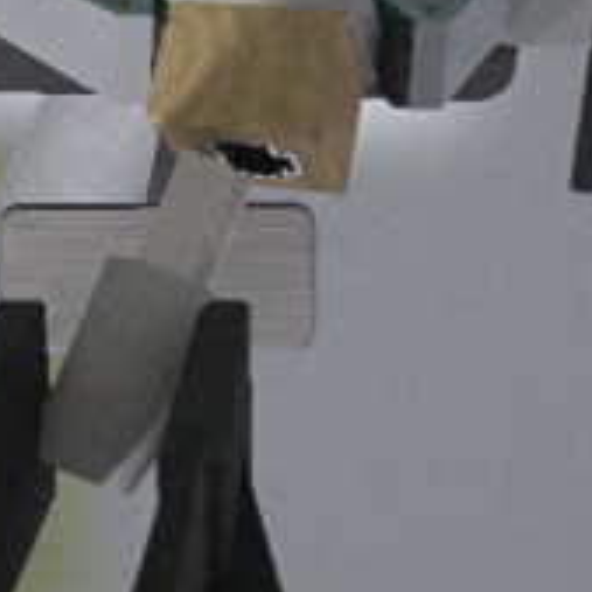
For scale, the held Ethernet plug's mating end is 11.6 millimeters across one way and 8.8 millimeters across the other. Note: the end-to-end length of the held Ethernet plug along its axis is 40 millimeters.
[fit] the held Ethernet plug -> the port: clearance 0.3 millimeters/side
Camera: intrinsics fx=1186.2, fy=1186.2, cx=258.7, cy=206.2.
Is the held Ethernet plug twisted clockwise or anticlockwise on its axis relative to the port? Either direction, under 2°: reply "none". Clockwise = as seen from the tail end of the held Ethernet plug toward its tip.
Clockwise
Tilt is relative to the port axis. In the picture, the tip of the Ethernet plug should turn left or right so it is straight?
left
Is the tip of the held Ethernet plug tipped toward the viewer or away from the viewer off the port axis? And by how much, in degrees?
Toward, 3°
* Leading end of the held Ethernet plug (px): (210, 168)
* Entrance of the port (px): (250, 159)
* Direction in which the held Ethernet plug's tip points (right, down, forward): [0.36, -0.91, 0.22]
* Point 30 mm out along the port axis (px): (205, 394)
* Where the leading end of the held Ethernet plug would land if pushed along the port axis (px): (213, 150)
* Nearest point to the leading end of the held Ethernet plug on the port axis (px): (246, 177)
